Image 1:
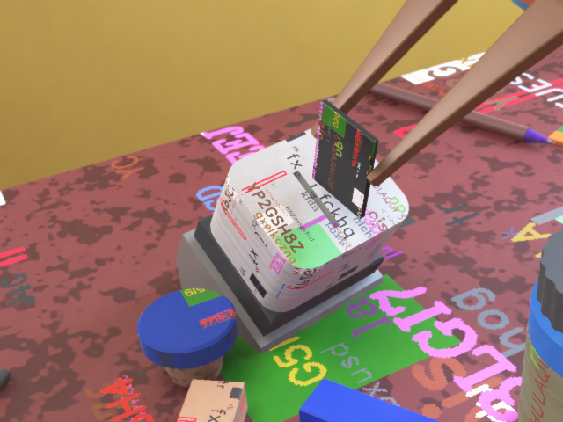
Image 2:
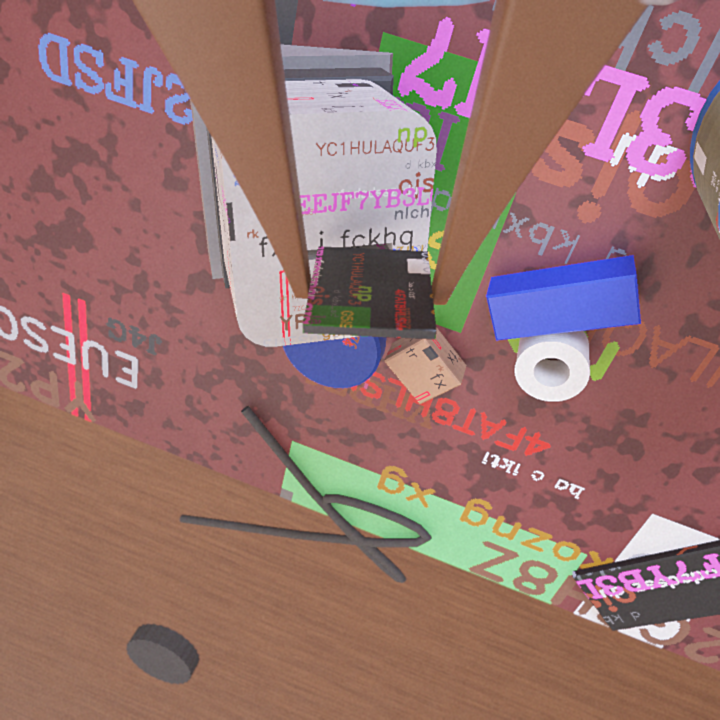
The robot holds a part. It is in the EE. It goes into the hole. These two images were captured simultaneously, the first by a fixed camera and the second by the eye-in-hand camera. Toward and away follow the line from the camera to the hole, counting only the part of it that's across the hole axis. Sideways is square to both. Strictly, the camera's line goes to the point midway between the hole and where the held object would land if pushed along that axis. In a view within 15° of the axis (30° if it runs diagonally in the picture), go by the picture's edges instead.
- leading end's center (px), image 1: (337, 197)
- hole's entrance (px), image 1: (316, 199)
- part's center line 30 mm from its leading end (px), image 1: (348, 124)
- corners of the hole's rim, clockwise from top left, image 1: (292, 173), (298, 170), (340, 225), (334, 228)
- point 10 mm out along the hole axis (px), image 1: (325, 182)
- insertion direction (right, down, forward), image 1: [-0.26, 0.52, 0.81]
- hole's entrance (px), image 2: (341, 252)
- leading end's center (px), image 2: (372, 252)
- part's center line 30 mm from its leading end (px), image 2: (369, 326)
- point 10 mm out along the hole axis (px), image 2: (352, 271)
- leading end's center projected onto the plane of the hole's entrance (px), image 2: (364, 240)
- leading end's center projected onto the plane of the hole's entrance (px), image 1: (331, 208)
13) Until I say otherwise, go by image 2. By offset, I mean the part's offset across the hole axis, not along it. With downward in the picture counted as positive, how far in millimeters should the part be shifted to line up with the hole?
+2.3 mm
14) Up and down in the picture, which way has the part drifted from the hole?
Up
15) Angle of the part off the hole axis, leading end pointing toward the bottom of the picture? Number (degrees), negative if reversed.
-1
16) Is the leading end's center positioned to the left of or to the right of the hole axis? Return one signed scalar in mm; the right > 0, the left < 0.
5.4
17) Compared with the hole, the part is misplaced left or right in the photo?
Right
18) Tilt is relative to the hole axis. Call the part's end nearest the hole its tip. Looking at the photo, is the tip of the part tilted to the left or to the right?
To the right.
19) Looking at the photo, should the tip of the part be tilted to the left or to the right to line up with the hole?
To the left.
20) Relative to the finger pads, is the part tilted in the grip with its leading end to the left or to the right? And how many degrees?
0°
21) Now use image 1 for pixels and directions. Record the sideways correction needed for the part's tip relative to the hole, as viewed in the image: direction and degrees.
Left, 16°
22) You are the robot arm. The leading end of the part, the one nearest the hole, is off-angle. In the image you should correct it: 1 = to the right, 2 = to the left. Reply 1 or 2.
2
